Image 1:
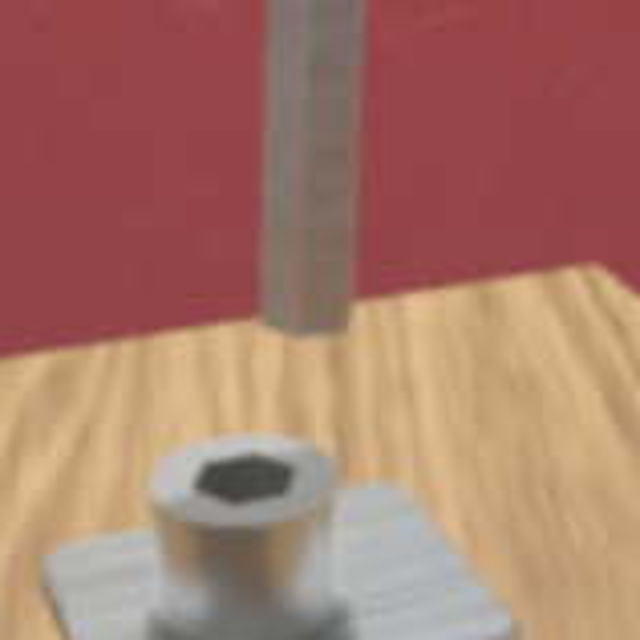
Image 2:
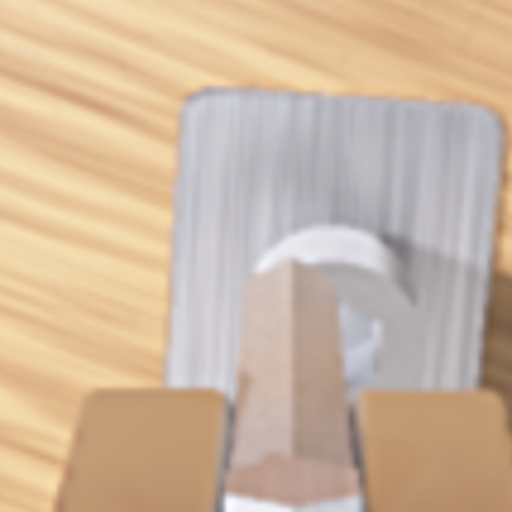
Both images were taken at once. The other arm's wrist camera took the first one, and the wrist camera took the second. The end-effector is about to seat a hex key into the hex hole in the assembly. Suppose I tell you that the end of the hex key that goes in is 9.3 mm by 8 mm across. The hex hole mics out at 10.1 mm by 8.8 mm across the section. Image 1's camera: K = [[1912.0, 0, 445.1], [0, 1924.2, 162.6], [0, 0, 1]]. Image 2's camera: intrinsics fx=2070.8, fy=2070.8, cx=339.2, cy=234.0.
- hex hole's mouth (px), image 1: (244, 478)
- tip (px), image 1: (306, 323)
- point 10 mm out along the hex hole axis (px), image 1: (241, 377)
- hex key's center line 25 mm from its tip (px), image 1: (314, 60)
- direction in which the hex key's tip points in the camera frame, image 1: [-0.05, 0.95, 0.30]
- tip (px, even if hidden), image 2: (290, 304)
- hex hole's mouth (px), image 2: (333, 347)
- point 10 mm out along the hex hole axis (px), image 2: (335, 383)
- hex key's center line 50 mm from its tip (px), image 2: (291, 501)
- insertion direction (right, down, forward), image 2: [-0.02, -0.27, 0.96]
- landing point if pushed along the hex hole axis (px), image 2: (290, 266)
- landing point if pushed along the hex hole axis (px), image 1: (308, 441)
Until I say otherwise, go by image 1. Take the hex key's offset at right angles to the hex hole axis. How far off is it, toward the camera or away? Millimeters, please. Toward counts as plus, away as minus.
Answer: -7 mm
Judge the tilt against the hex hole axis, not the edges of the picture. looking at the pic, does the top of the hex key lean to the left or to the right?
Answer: right
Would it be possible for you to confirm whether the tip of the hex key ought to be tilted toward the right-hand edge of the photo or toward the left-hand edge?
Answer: It ought to be tilted toward the right-hand edge.
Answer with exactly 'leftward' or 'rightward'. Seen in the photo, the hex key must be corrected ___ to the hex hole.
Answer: leftward
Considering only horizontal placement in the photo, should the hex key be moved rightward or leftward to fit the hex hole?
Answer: It should be moved leftward.
